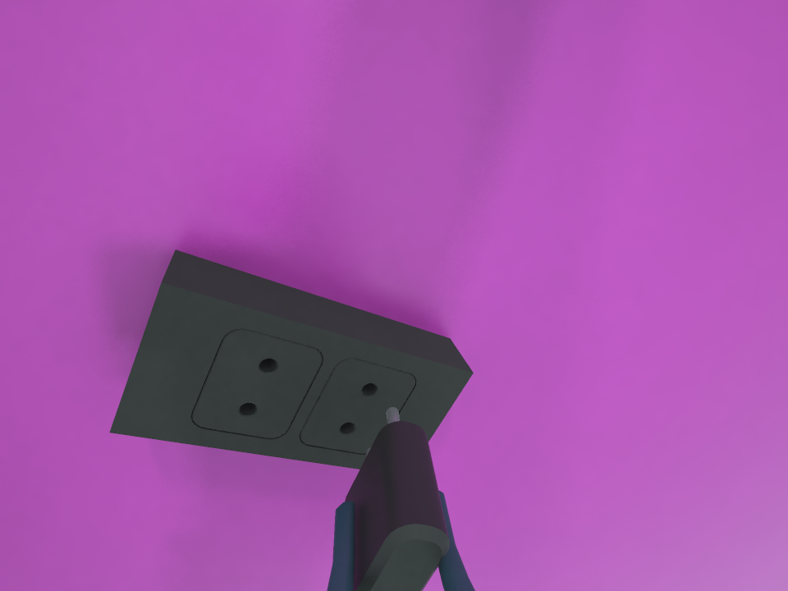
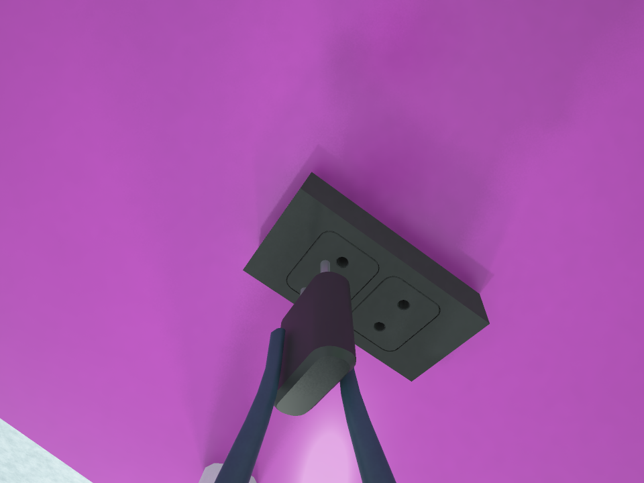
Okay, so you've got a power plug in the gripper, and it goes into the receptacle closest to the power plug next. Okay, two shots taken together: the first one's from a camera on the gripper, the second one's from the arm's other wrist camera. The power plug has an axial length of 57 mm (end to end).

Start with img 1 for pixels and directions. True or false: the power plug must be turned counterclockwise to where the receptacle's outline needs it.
False
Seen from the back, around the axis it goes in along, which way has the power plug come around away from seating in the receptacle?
Counterclockwise
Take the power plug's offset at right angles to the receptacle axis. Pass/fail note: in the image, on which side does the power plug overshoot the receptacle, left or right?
Right
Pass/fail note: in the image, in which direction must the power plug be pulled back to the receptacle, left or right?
Left
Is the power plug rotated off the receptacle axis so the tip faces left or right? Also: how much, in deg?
right, 9 degrees
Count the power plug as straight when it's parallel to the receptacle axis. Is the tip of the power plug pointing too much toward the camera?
No
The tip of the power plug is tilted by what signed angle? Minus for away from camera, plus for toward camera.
-8°
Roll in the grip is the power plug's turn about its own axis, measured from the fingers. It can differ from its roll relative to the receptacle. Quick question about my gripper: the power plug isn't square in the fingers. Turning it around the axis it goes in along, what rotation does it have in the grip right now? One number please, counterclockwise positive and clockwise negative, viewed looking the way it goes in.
-30°
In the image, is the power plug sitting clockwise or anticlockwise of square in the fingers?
clockwise
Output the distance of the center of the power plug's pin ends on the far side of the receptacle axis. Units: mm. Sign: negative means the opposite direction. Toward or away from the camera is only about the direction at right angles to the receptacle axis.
5
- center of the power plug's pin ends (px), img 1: (381, 431)
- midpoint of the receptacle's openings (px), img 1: (358, 409)
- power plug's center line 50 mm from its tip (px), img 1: (392, 563)
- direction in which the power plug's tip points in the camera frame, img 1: [-0.08, -0.38, 0.92]
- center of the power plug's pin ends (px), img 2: (314, 276)
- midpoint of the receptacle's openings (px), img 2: (331, 274)
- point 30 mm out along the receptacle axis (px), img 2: (319, 313)
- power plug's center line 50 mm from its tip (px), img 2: (312, 369)
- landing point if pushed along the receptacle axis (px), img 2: (318, 266)
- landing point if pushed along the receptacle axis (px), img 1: (376, 413)
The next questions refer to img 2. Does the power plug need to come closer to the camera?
No.
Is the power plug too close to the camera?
Yes.
